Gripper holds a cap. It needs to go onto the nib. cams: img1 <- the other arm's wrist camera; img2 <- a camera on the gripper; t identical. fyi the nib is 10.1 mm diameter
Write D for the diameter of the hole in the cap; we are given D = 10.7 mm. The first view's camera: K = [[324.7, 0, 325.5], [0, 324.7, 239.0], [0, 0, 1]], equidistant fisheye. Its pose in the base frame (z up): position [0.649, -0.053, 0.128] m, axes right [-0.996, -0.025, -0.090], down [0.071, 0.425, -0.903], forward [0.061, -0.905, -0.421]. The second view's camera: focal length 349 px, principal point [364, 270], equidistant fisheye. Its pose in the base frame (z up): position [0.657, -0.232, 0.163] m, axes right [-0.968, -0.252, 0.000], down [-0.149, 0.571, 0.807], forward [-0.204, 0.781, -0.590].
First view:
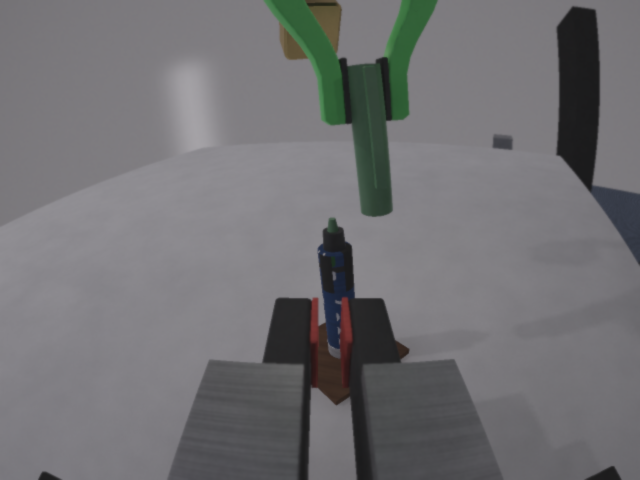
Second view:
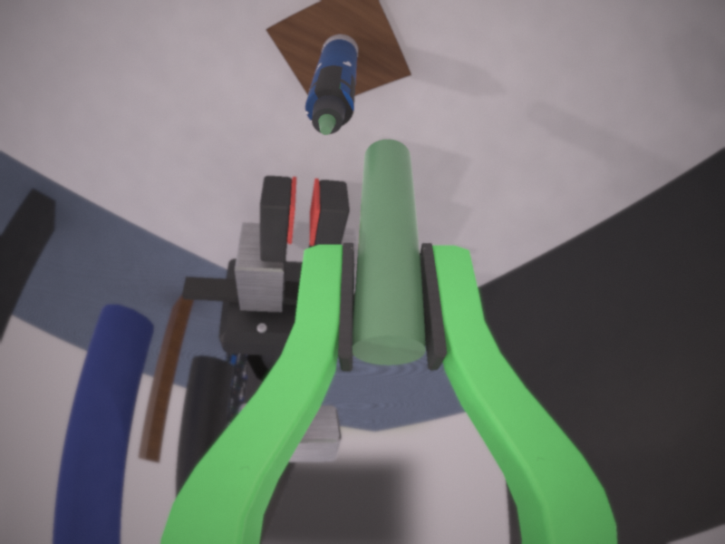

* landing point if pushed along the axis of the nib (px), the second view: [387, 151]
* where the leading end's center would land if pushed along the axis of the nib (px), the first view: [377, 217]

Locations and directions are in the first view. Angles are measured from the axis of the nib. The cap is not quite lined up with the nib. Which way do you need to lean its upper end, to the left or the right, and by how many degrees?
To the right, 2°

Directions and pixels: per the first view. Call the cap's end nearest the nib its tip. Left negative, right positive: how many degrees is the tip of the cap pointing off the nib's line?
2°
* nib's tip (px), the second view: [325, 130]
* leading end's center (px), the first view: [376, 210]
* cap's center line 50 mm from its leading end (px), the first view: [364, 85]
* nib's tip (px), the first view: [332, 218]
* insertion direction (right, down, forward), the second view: [0.00, -0.81, 0.59]
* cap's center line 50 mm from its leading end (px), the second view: [388, 313]
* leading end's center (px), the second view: [387, 158]
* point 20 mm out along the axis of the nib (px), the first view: [327, 172]

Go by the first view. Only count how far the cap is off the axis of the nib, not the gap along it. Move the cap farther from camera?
Yes

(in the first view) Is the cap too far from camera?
No

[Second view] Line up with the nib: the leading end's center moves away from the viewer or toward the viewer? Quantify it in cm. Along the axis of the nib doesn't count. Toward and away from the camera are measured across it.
toward, 0.68 cm

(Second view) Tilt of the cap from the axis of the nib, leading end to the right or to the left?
right
